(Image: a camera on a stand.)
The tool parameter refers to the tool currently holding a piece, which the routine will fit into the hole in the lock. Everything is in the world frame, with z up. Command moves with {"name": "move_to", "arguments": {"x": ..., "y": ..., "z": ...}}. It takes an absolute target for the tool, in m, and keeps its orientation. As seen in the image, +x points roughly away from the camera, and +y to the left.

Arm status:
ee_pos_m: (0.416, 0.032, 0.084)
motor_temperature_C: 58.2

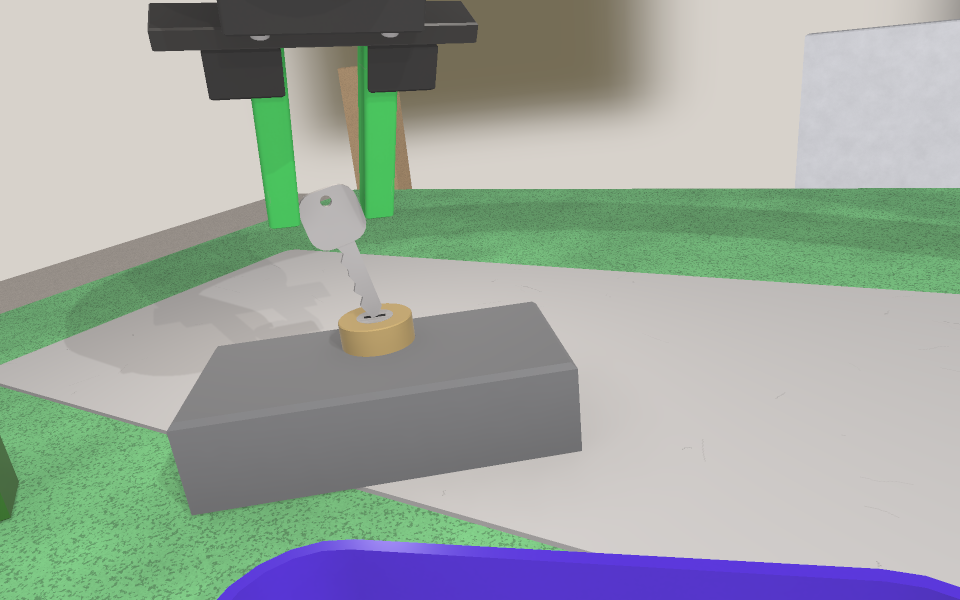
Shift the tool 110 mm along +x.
{"name": "move_to", "arguments": {"x": 0.526, "y": 0.032, "z": 0.084}}
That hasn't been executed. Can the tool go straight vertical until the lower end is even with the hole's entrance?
{"name": "move_to", "arguments": {"x": 0.416, "y": 0.032, "z": 0.084}}
